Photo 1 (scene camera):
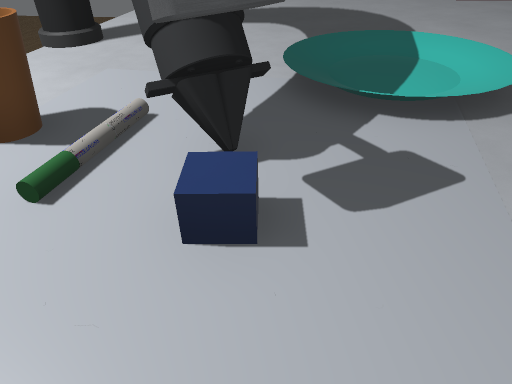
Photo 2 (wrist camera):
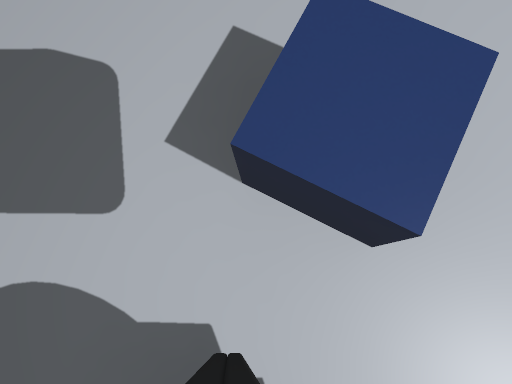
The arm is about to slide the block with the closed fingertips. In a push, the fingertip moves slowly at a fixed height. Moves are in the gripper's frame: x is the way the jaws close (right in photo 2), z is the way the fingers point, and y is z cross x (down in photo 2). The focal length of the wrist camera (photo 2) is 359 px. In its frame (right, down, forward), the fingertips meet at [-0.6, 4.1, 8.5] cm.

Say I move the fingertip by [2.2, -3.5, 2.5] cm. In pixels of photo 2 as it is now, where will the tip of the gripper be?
[314, 187]

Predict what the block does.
It slides along with almost no turn.

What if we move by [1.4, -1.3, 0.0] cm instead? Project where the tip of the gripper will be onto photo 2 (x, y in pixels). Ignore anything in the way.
[288, 321]
